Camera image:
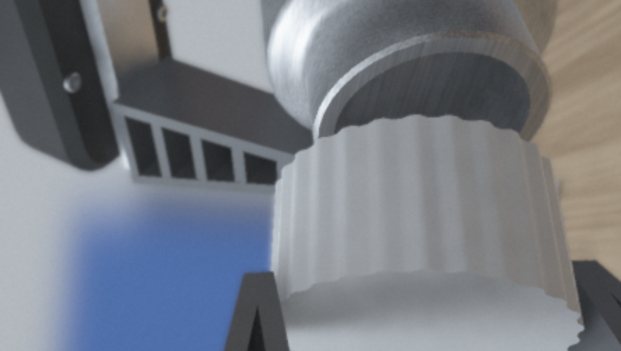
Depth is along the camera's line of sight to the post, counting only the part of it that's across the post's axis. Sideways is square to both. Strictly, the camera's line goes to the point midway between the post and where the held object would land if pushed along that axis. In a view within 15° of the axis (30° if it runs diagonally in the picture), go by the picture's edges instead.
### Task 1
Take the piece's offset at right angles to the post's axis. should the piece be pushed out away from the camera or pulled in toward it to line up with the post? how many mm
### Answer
pulled in toward the camera, 5.2 mm

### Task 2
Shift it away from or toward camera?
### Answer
Toward

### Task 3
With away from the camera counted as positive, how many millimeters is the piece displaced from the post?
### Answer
5.2 mm

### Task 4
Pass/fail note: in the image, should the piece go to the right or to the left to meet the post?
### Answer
To the right

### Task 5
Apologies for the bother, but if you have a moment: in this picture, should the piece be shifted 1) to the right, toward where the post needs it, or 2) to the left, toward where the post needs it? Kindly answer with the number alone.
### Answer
1

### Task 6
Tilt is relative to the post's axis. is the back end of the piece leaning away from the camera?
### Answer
yes

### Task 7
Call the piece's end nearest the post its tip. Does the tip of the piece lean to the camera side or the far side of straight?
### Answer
It leans to the camera side, by 5°.

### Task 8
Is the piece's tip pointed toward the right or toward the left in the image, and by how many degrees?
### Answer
Toward the right, 9°

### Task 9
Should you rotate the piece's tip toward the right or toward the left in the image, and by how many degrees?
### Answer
Toward the left, 9°

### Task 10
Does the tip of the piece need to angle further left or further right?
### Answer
Further left
